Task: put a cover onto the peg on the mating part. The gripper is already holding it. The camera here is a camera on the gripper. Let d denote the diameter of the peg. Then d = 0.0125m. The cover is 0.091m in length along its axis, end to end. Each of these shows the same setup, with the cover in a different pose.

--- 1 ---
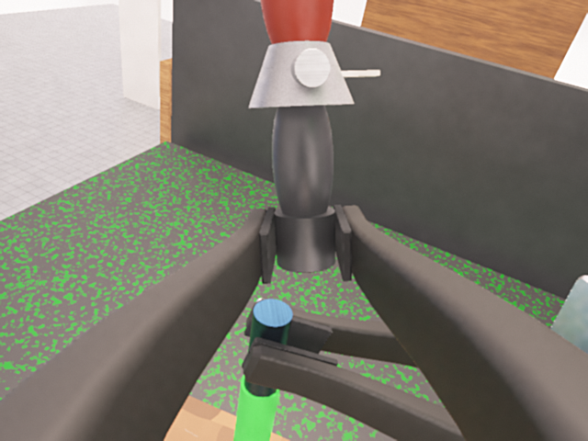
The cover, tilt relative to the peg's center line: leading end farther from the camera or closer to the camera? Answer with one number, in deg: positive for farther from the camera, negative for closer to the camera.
-15
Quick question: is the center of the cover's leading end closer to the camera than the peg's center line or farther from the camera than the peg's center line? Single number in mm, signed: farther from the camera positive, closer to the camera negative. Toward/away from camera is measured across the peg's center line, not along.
-1.6
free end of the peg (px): (273, 312)
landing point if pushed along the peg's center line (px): (294, 320)
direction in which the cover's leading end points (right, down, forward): [0.04, 0.97, 0.24]

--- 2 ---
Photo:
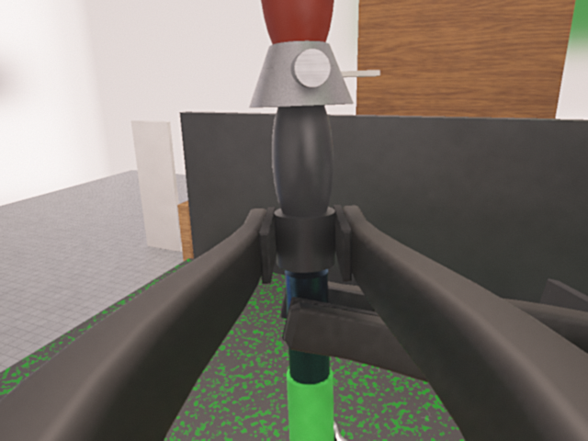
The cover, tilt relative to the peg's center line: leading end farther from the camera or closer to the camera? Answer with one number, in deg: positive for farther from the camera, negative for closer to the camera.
0
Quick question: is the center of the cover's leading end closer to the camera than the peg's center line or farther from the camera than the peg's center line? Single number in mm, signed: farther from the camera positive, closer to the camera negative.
0.0
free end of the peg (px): (306, 271)
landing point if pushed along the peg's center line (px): (306, 271)
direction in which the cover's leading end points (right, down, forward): [0.04, 0.97, 0.24]

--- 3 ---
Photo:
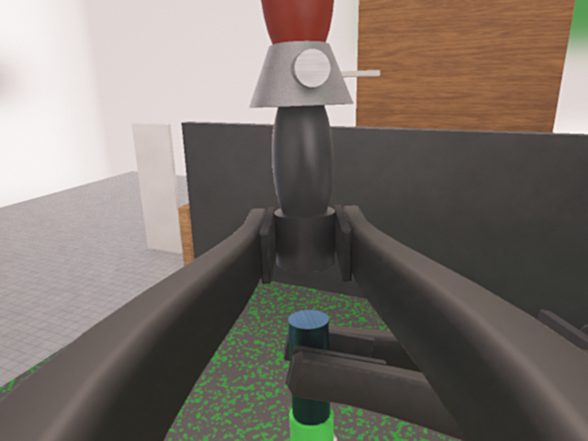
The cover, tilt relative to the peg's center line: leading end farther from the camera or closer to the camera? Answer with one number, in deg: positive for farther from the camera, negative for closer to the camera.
0
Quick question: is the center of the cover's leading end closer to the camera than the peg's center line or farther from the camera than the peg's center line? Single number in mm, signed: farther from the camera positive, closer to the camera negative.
-3.5
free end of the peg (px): (308, 318)
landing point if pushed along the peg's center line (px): (308, 324)
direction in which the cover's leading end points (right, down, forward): [0.04, 0.97, 0.24]

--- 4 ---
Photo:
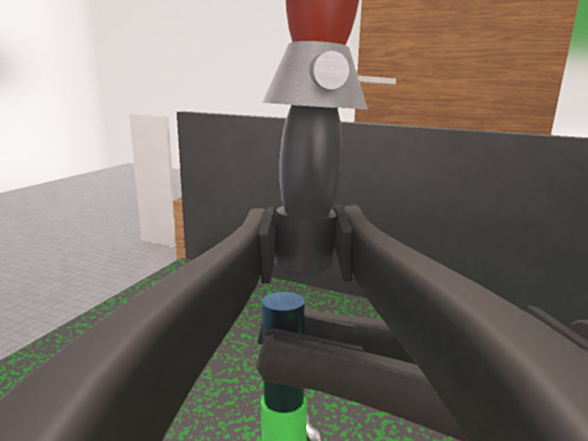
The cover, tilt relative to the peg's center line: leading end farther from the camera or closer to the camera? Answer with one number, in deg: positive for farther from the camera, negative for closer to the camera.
0
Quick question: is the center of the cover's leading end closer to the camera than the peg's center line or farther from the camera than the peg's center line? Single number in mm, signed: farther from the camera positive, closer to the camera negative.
1.4
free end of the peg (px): (283, 300)
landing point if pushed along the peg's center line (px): (303, 298)
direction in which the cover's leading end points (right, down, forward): [-0.06, 0.97, 0.25]

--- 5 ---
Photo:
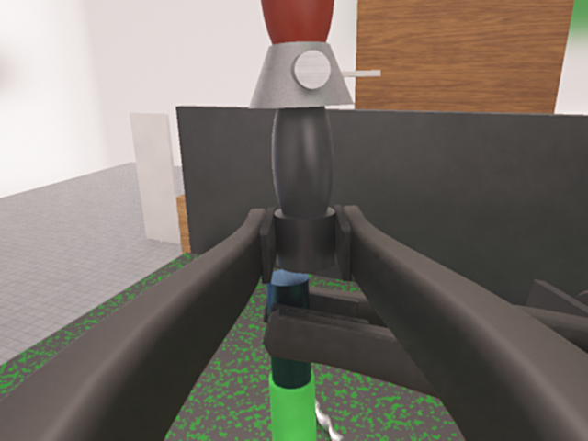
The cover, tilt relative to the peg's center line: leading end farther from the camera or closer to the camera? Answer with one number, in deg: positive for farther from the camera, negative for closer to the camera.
0
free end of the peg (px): (287, 277)
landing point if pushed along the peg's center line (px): (306, 276)
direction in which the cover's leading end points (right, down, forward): [0.04, 0.96, 0.26]

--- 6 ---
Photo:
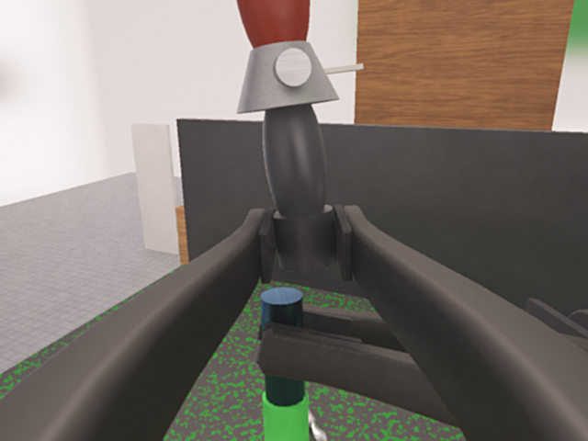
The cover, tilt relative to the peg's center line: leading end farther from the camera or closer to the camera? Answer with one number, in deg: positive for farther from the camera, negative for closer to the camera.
-1
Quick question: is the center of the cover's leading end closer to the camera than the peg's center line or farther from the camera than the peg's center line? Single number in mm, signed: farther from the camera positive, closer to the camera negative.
-1.0
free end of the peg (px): (281, 295)
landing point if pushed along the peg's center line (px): (309, 295)
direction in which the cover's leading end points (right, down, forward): [0.13, 0.97, 0.22]

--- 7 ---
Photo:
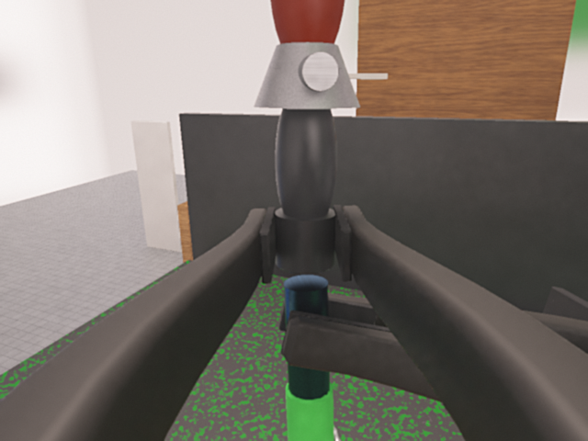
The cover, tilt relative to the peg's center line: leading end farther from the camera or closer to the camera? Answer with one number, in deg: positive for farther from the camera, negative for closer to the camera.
2
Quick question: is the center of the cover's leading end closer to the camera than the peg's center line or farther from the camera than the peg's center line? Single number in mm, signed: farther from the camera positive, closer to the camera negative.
4.7
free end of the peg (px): (305, 283)
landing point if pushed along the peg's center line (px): (305, 276)
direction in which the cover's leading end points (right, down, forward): [0.00, 0.96, 0.28]

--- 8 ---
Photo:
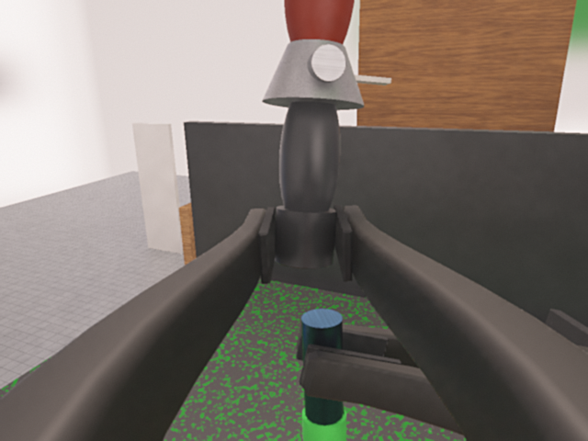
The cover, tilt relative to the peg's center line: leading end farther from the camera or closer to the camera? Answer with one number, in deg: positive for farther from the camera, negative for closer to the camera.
-6
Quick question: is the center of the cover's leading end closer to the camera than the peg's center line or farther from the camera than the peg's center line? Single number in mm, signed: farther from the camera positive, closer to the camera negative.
-3.6
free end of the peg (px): (321, 317)
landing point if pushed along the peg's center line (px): (305, 323)
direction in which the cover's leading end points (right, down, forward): [-0.05, 0.99, 0.14]
